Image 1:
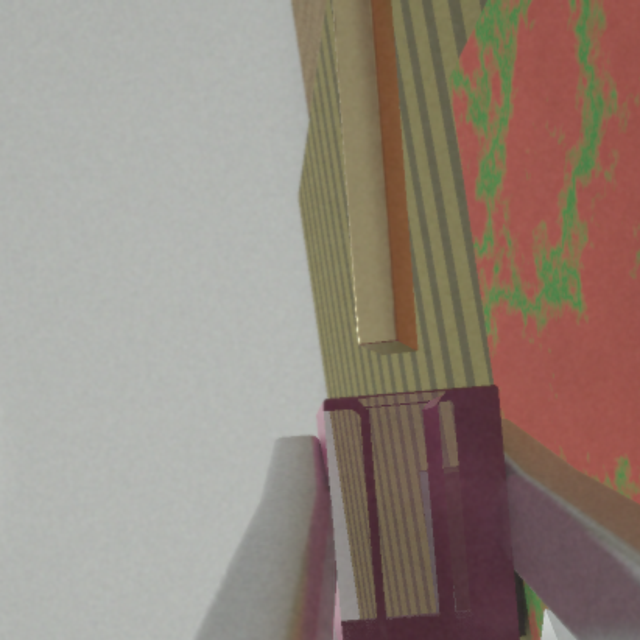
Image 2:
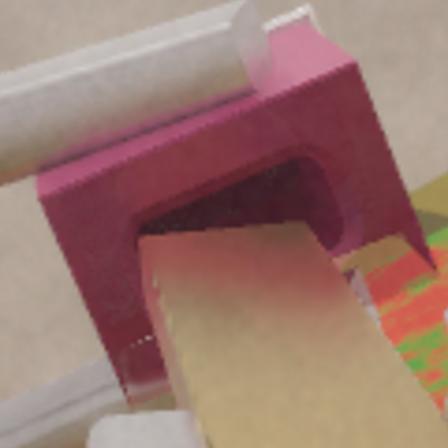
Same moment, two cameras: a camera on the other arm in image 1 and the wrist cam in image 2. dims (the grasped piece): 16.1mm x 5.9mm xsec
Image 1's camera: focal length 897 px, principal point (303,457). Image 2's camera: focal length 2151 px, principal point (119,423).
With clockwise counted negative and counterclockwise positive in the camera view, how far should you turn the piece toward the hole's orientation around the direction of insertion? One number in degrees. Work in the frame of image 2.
+18.2°

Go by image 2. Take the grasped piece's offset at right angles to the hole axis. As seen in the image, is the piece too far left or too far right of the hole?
Too far left
